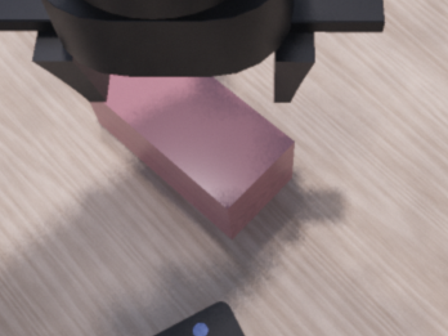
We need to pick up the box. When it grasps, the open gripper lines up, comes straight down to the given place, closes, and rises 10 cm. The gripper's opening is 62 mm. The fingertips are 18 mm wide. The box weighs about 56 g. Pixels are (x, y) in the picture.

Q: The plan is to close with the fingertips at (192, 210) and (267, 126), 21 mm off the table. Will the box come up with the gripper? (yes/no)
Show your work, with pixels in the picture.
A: Way in: clear.
The fingers overlap it by 23 mm from their tips.
Width at the pads: 50 mm
Once gripped, the pads press on it head-on.
Weight: about 56 g
Center of mass: (189, 131), 30 mm horizontally from the middle of where it's gripped
The pads can hold that.
Answer: yes
